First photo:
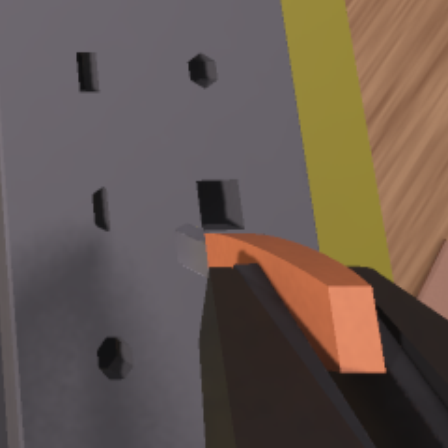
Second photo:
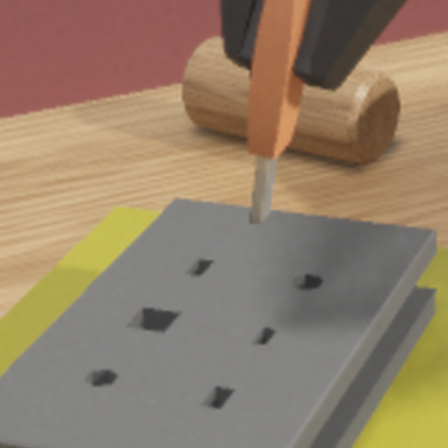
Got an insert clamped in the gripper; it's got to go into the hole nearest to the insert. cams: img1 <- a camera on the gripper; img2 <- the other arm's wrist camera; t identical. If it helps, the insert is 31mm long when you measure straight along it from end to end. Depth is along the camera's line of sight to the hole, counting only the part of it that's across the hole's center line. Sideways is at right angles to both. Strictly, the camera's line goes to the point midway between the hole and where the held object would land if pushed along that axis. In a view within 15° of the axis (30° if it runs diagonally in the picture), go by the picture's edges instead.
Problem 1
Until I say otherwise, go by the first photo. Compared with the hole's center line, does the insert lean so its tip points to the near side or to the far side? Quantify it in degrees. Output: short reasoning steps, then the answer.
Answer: If it were straight, the insert would be seen about 32° from end-on
It's seen about 23° from end-on
Its tail end leans 32 - 23 = 9° to the near side, so its tip points to the far side
Answer: Far side, 9 degrees
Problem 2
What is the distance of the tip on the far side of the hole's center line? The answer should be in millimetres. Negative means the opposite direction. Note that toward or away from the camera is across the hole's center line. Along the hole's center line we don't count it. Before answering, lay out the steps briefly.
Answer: The first photo: tip at (182, 246), hole at (101, 209)
The second photo: tip at (260, 217), hole at (264, 336)
Let g be the gap along the axis, d the offset away from the first photo's camera, and s the offset downward in the first photo
s ≈ 0.9 mm
In the first photo it looks 8.6 mm out along the axis: 0.47 g + 0.88 d - 0.01 s = 8.6
In the second photo it looks 15.3 mm out along the axis: 0.87 g + 0.32 d + 0.37 s = 15.3
Solving: g = 16.9 mm, d = 0.7 mm
Answer: +0.7
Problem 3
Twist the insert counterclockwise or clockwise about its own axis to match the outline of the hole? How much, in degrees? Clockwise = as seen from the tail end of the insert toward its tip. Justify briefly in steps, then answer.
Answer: Across its tip, its midline runs from (180, 223) to (185, 269)
Matched to the hole, that would run from (179, 223) to (185, 269)
So it's rolled about 1° clockwise
Answer: Counterclockwise, 1 degree
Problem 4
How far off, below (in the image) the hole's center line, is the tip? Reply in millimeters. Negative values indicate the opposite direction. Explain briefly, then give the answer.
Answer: Tip at (182, 246), hole at (101, 209)
Gap along the axis ≈ 17.0 mm
Pushed straight in, it lands at (104, 218)
Its miss has a component of 7.6 px toward the bottom of the picture
Scale that way ≈ 8.53 px/mm
Offset = 7.6 / 8.53 = 0.9 mm
Answer: +0.9
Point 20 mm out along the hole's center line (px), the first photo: (195, 241)
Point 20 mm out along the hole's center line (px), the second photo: (258, 199)
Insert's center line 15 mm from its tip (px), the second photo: (274, 111)
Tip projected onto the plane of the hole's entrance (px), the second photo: (265, 332)
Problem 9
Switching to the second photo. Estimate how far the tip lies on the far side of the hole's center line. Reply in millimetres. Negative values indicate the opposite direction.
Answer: +1.1
